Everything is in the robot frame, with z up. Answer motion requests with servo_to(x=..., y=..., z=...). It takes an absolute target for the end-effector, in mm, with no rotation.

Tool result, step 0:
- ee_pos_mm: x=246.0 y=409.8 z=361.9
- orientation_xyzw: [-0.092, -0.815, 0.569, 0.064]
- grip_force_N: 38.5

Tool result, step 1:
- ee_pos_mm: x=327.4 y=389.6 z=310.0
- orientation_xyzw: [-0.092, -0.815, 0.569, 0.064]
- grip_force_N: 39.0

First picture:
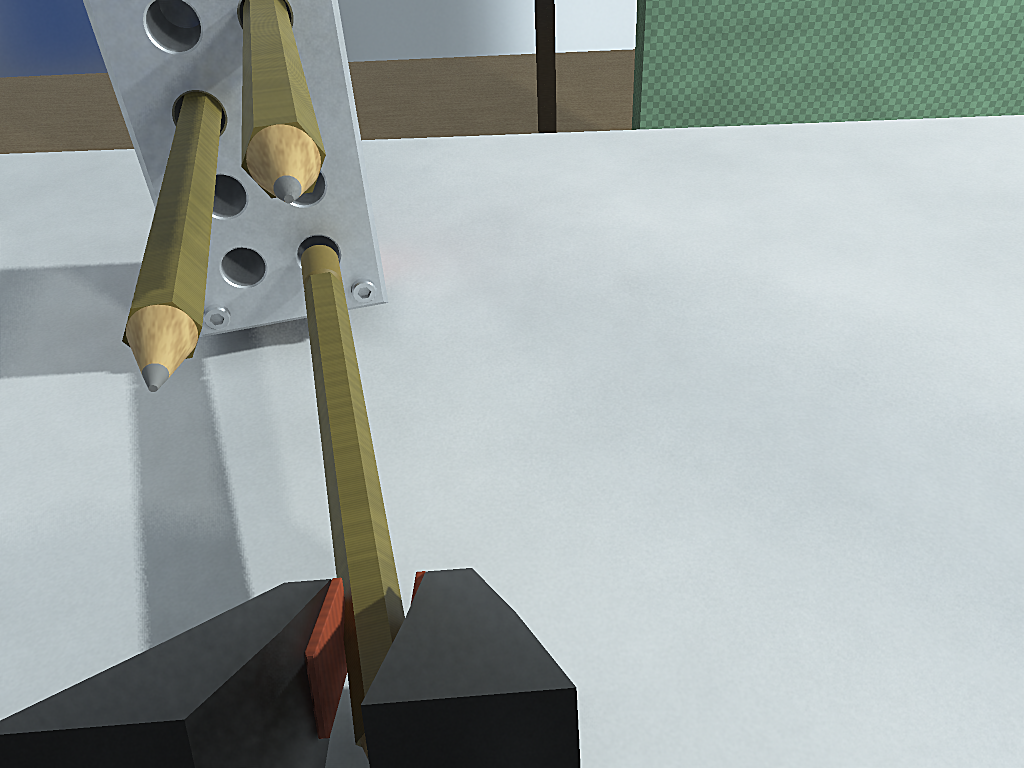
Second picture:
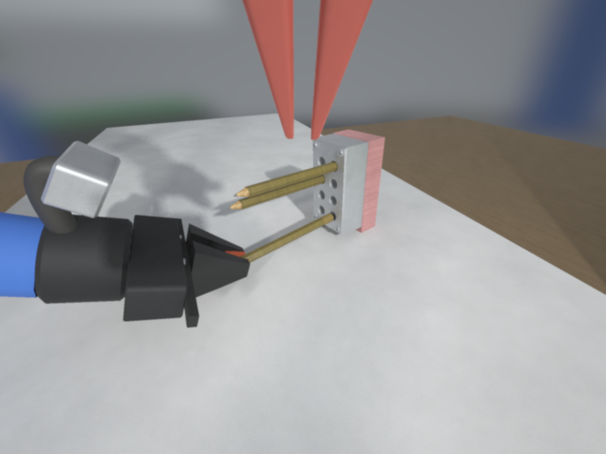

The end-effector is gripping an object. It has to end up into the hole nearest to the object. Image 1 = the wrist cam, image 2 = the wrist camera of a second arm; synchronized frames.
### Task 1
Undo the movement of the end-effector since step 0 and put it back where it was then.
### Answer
servo_to(x=246.0, y=409.8, z=361.9)

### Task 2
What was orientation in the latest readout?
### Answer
[-0.092, -0.815, 0.569, 0.064]
